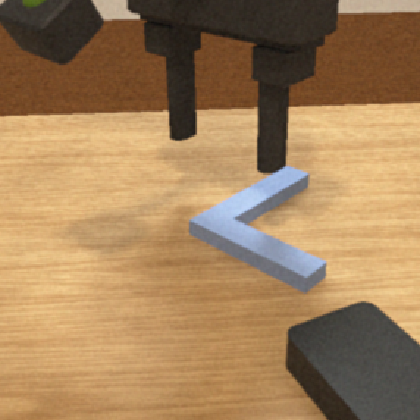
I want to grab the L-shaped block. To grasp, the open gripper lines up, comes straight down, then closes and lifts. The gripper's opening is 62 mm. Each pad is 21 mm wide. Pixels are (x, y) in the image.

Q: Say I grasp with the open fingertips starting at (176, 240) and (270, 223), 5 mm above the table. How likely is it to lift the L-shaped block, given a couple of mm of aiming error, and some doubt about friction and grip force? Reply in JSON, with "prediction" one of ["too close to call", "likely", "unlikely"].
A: {"prediction": "too close to call"}
